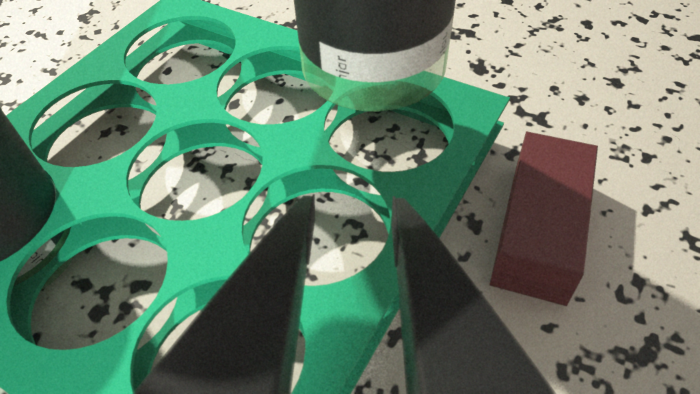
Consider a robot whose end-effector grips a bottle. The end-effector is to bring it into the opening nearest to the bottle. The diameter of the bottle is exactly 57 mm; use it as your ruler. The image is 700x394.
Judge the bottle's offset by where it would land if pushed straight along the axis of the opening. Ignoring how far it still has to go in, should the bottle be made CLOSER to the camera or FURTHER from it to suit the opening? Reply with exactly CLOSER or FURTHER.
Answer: FURTHER
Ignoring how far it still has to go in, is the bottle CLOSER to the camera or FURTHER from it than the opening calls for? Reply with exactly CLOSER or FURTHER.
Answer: CLOSER
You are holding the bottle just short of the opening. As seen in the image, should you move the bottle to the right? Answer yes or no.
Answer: Yes
